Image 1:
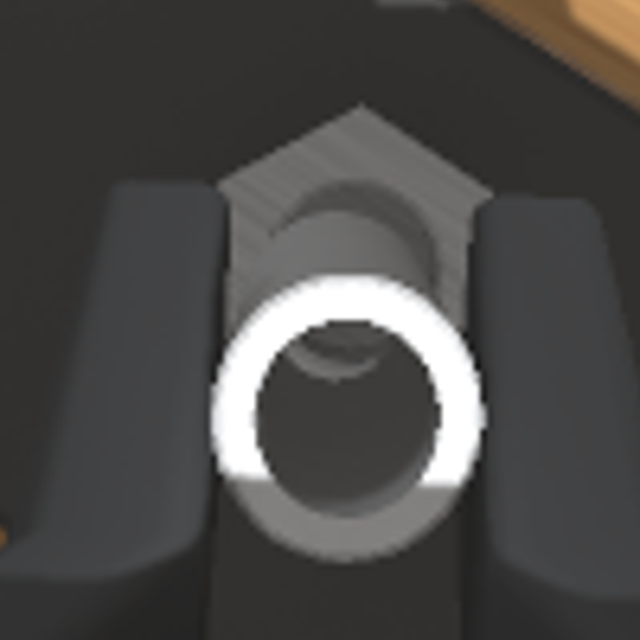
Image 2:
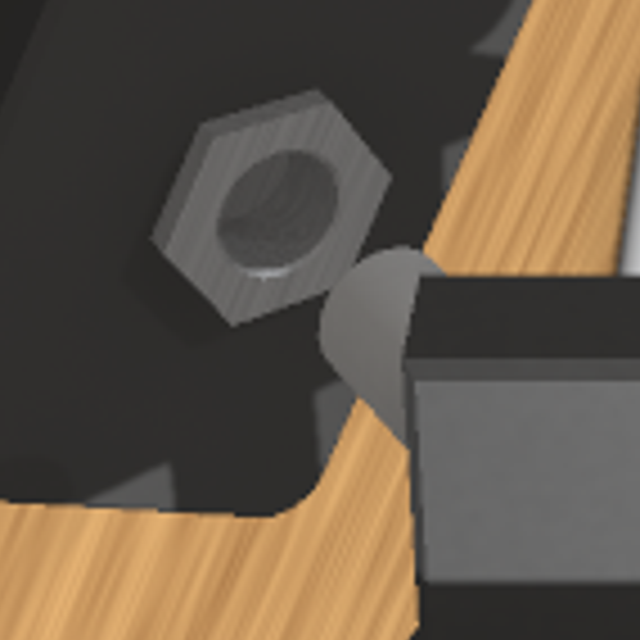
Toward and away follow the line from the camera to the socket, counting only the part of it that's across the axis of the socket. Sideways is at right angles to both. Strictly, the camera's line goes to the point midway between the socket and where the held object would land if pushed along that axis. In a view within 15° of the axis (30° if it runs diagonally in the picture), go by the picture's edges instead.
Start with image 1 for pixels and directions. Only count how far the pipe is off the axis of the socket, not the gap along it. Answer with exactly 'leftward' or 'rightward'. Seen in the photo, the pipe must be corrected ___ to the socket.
rightward
